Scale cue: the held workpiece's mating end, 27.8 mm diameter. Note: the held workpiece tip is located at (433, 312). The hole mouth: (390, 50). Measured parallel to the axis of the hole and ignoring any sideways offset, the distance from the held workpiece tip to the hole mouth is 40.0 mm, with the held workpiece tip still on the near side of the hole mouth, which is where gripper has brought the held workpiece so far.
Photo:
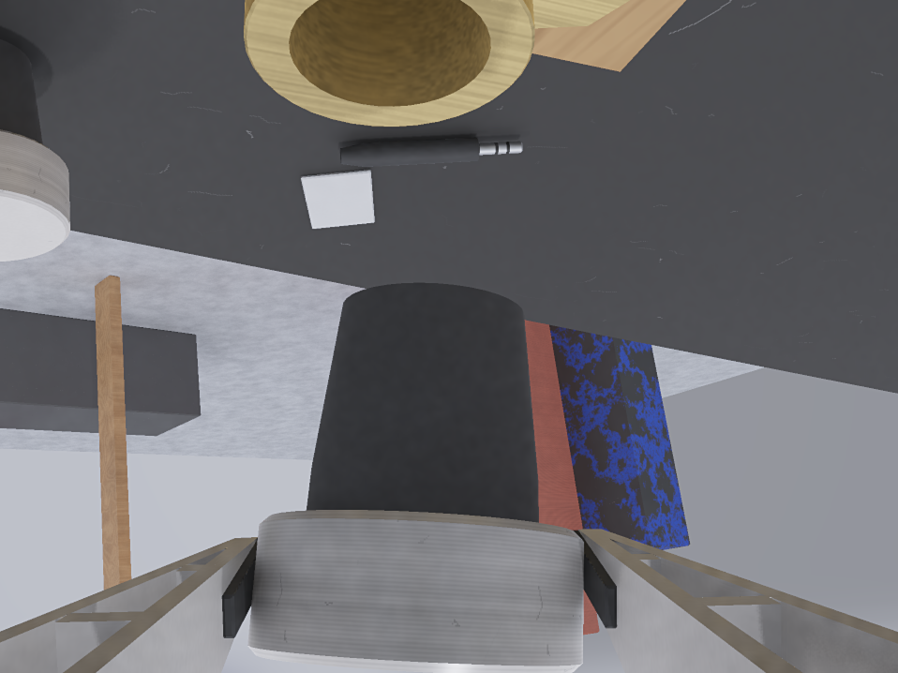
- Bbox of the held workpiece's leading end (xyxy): [343, 283, 523, 337]
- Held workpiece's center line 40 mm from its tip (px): (416, 636)
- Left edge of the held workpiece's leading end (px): (343, 308)
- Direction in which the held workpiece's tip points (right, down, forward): [0.05, -0.97, 0.25]
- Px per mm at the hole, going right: 7.1
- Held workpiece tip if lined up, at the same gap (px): (394, 315)
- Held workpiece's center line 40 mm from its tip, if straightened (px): (442, 636)
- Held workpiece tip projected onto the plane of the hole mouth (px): (425, 47)

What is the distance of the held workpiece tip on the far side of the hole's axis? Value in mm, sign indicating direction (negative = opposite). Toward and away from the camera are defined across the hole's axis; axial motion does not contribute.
-0.6

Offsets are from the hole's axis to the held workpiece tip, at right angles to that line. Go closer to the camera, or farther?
Farther.

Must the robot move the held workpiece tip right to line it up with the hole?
No

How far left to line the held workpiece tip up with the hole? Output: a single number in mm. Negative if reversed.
5.0

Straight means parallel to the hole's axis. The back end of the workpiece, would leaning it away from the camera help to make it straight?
No

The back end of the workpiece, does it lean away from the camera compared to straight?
Yes

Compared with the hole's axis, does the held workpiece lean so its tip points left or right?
Right

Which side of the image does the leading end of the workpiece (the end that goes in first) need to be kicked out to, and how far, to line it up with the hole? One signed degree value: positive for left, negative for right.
4°
